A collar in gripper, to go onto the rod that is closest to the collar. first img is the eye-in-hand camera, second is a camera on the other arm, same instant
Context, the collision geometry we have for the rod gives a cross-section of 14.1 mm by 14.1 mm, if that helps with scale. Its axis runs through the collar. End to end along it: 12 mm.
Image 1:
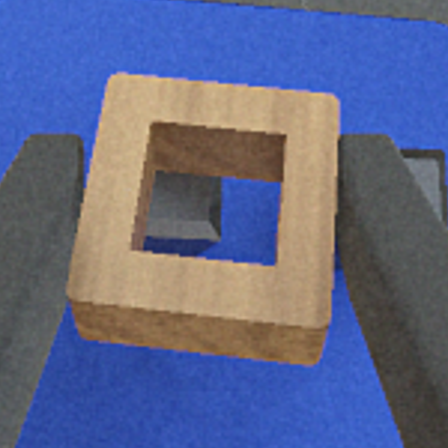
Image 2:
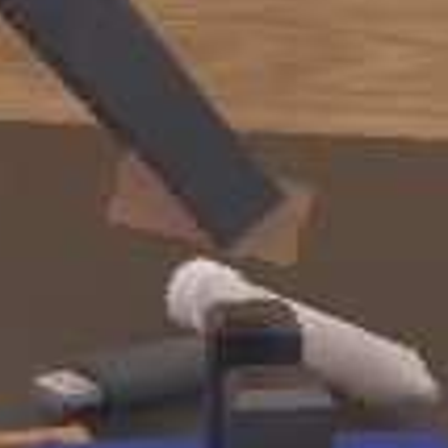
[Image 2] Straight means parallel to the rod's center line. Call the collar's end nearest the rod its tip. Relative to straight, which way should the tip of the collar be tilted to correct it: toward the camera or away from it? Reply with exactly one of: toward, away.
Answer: away
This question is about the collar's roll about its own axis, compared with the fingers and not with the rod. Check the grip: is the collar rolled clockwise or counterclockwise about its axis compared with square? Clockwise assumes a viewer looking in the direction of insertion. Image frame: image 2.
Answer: clockwise
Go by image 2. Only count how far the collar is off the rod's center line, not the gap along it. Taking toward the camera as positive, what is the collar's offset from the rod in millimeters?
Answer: 4 mm
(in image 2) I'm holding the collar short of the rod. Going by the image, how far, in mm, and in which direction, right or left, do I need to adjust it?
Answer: 8 mm, right
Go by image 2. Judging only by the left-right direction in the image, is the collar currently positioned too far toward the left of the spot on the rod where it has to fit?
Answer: Yes
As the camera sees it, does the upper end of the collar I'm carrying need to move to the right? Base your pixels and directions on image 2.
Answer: No
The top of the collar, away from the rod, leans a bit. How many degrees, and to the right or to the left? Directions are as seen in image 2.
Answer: 14° to the right
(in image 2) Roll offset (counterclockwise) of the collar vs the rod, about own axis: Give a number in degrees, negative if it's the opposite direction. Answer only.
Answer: -6
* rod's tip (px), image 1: (173, 181)
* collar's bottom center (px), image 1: (210, 236)
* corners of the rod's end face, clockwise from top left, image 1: (137, 141), (211, 145), (209, 221), (133, 217)
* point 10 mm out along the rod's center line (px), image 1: (185, 166)
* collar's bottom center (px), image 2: (201, 241)
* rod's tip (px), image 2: (254, 308)
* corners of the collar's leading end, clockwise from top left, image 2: (106, 221), (118, 215), (285, 259), (292, 270)
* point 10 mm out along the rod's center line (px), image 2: (255, 247)
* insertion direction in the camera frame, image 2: [-0.03, 0.97, 0.23]
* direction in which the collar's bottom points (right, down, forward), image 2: [-0.26, 0.97, -0.01]
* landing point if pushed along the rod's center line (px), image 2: (200, 315)
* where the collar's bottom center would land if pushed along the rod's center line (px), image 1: (194, 248)
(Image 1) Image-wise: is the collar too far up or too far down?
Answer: Too far down
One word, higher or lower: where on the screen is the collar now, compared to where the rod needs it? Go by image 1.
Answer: lower
